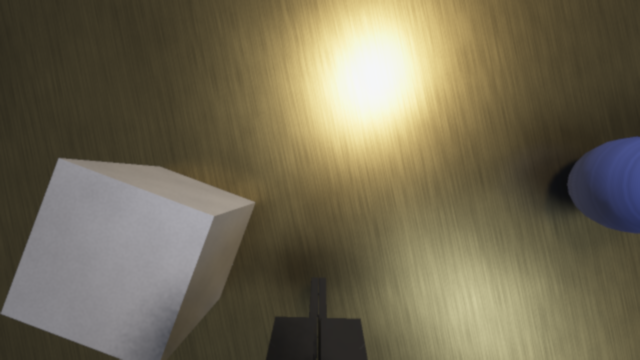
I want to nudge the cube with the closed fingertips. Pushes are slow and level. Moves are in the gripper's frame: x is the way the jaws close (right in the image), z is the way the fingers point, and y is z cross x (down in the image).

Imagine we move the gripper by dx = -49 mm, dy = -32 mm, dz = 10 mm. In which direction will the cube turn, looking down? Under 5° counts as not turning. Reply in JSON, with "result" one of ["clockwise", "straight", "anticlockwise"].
{"result": "anticlockwise"}

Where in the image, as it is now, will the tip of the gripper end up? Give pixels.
(210, 220)

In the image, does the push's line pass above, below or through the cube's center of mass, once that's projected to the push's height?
Above it

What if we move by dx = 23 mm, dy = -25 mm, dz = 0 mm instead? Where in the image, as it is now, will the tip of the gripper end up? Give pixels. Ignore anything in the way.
(374, 247)

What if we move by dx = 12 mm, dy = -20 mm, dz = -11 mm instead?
(349, 273)
